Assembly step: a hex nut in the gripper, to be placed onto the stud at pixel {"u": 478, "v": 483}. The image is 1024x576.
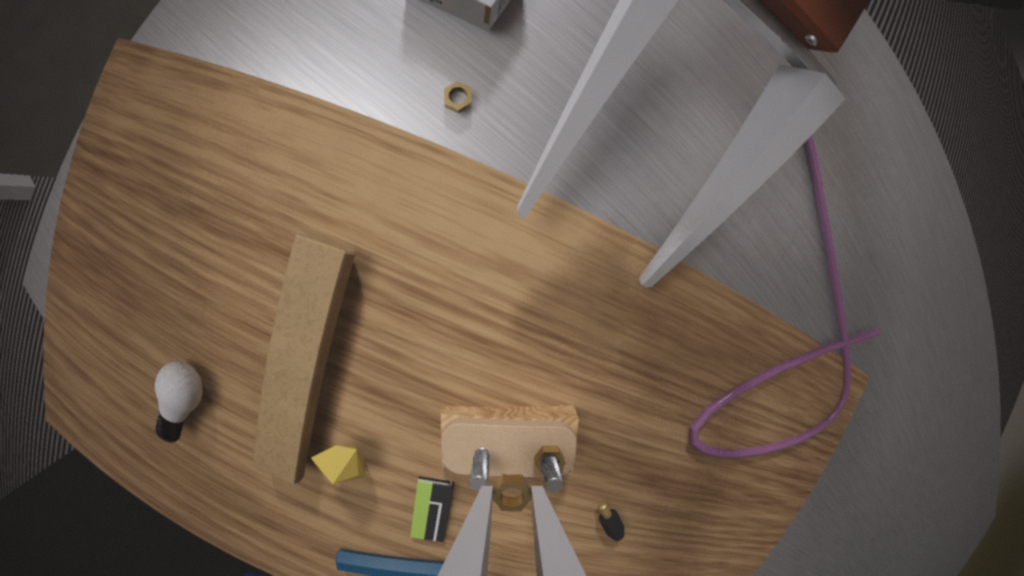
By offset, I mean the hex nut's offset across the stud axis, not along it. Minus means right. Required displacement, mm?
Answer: 14 mm
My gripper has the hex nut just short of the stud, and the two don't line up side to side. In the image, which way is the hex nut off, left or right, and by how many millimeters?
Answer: Right, 14 mm
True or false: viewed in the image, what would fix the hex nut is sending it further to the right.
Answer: False
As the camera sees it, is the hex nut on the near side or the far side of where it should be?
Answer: the near side
